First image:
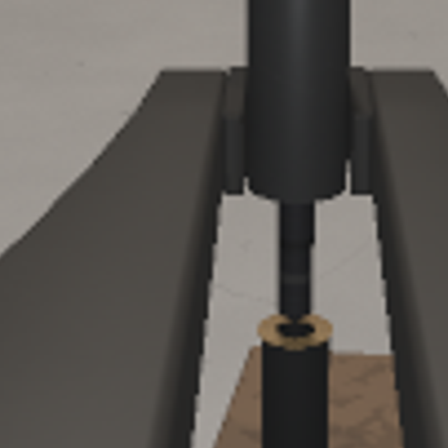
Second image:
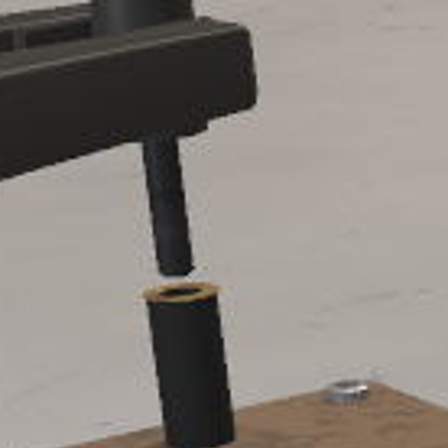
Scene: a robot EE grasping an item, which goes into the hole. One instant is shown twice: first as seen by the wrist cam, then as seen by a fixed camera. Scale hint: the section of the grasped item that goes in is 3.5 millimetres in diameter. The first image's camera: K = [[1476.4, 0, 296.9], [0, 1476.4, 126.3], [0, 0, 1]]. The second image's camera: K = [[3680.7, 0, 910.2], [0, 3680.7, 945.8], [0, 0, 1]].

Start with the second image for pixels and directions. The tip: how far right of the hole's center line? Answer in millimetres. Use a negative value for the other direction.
-0.2

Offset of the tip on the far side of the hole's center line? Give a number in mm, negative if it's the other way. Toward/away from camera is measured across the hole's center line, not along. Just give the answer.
-0.1

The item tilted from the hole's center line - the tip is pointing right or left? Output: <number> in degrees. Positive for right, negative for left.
0
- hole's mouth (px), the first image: (295, 329)
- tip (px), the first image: (295, 314)
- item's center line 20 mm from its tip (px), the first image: (297, 125)
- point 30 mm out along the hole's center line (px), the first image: (294, 41)
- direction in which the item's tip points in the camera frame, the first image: [-0.01, 0.94, 0.34]
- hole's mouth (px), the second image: (181, 292)
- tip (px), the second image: (176, 275)
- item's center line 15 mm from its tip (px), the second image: (156, 121)
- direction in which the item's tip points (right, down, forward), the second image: [0.05, 0.91, 0.41]
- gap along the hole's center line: 1.7 mm
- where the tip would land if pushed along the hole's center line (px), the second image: (179, 292)
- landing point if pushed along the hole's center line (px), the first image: (295, 330)
